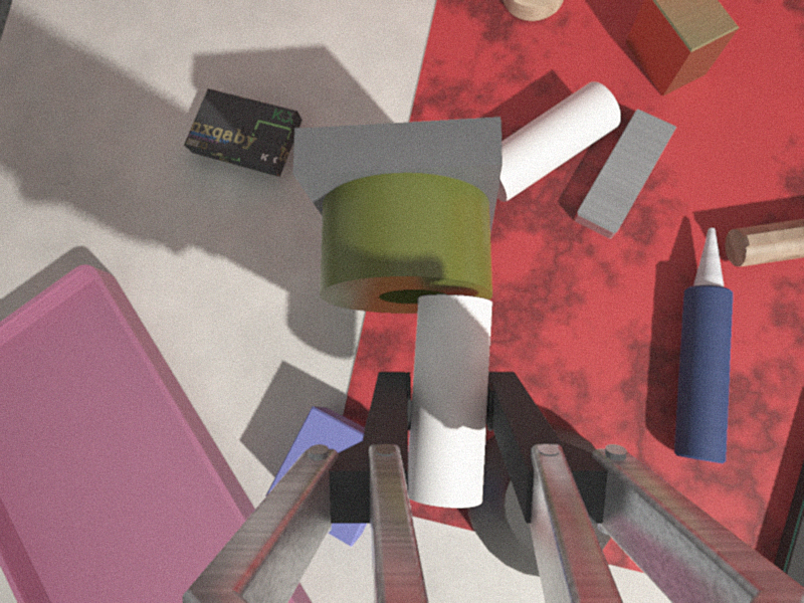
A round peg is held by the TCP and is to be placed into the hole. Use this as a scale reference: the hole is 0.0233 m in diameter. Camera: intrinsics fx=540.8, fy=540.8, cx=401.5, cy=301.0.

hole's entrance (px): (413,297)
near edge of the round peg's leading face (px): (456,295)
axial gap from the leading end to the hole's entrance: 3.5 mm
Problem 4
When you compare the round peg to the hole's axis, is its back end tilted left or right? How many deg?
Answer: left, 4°
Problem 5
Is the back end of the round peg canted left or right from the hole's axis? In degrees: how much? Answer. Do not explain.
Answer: left, 4°
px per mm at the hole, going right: 3.0
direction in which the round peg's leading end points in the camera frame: [0.07, -0.99, 0.12]
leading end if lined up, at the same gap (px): (413,307)
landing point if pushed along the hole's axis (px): (454,290)
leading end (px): (455,300)
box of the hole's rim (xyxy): [378, 289, 448, 304]
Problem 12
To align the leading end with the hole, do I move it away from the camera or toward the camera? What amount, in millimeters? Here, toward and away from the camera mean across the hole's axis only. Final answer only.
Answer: away, 9.8 mm
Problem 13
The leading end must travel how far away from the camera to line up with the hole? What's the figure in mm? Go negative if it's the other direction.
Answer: 9.8
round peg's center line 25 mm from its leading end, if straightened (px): (456,380)
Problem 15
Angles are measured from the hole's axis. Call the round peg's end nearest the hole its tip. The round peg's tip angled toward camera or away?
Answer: toward
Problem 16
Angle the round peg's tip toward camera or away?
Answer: away
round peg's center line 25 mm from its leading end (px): (450,380)
